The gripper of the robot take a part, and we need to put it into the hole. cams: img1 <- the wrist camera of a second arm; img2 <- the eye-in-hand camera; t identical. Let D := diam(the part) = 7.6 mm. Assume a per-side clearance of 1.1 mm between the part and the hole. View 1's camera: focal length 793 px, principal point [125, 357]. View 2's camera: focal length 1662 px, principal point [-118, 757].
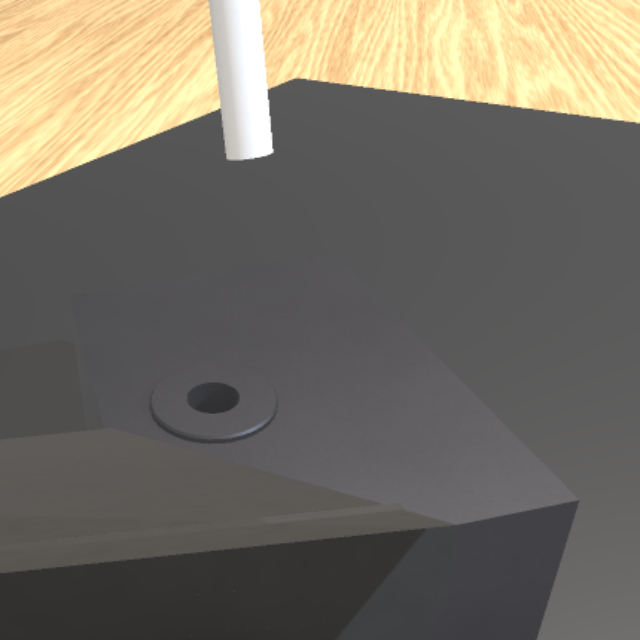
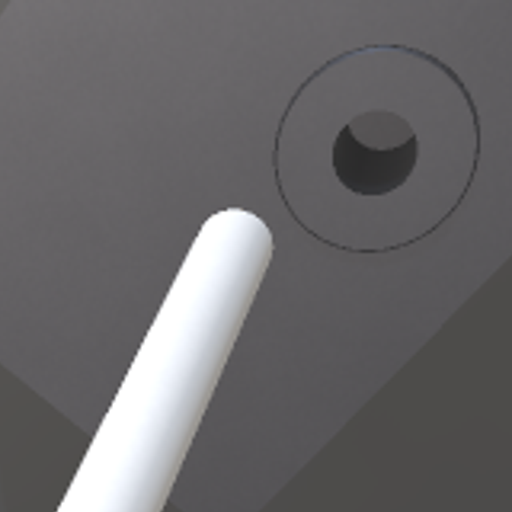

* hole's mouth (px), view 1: [213, 397]
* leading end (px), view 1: [249, 154]
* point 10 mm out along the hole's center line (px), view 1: [211, 351]
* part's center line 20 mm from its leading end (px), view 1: [236, 24]
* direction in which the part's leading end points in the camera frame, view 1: [0.16, 0.91, 0.37]
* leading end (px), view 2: [234, 246]
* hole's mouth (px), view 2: [374, 153]
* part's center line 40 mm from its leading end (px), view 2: [135, 457]
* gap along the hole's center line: 42.6 mm
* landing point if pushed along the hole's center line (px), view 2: [278, 150]
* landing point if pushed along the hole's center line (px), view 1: [248, 370]

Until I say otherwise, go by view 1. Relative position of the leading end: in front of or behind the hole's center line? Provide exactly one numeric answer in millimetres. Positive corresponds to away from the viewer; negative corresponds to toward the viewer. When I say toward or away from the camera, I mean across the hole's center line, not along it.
9.0

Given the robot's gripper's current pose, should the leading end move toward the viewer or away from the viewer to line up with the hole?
toward

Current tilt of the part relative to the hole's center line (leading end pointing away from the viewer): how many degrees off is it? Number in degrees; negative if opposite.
-9.7

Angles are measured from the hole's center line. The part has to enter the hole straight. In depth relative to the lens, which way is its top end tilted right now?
Away from the lens

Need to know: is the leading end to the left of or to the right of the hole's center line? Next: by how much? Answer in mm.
right, 6.7 mm

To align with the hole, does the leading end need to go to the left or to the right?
left

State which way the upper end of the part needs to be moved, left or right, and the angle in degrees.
Right, 5.9 degrees

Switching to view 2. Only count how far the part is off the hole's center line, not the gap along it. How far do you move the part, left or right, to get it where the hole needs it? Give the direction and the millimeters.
11.2 mm right

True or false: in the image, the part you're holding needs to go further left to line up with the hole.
False
